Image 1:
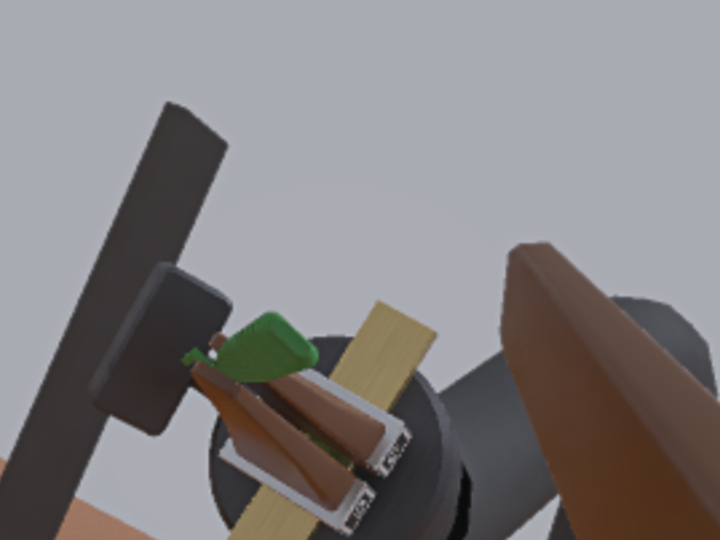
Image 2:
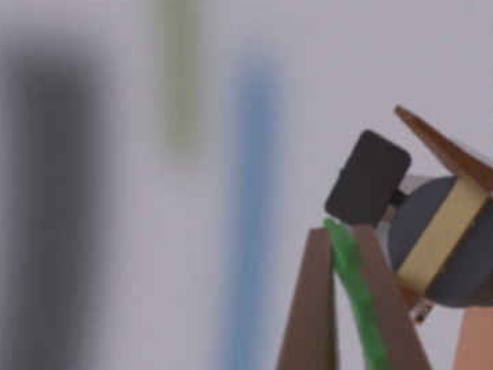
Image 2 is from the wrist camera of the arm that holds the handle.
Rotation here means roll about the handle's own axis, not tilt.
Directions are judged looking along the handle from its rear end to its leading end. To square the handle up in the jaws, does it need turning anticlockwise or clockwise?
clockwise
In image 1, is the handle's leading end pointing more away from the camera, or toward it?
toward
